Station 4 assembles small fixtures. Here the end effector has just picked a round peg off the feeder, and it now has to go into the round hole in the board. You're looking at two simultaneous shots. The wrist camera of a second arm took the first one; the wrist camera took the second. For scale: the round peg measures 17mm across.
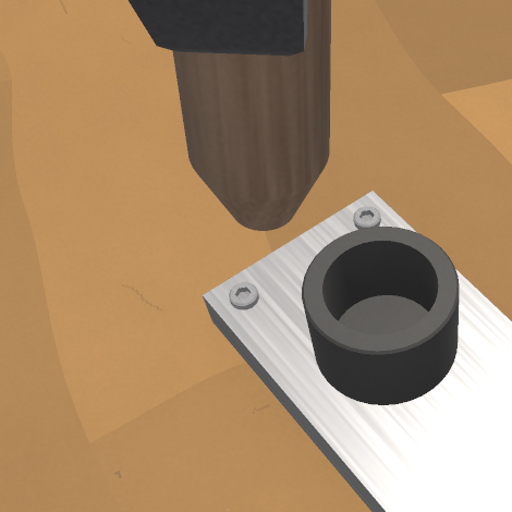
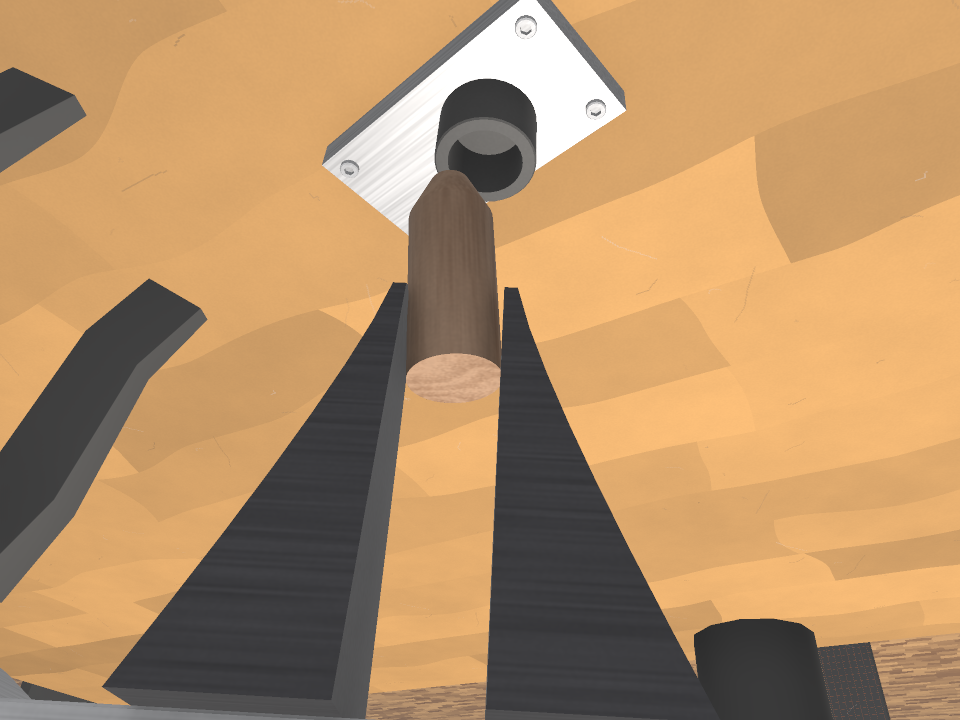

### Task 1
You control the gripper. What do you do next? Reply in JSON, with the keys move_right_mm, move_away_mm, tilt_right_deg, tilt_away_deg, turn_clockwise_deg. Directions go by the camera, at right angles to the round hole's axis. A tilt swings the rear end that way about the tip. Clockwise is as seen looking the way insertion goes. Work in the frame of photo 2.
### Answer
{"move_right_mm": 7.4, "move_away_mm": 12.8, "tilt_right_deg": -6, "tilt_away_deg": -6, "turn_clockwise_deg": 0}
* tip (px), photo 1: (263, 208)
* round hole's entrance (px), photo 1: (380, 286)
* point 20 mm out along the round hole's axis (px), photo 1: (372, 202)
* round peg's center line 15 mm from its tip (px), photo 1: (257, 116)
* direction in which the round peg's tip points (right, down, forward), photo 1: [-0.10, 0.61, 0.78]
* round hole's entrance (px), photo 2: (485, 162)
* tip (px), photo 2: (450, 184)
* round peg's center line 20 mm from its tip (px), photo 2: (451, 258)
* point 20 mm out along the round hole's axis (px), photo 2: (480, 217)
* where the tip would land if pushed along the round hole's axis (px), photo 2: (458, 113)
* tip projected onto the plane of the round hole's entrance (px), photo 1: (291, 316)
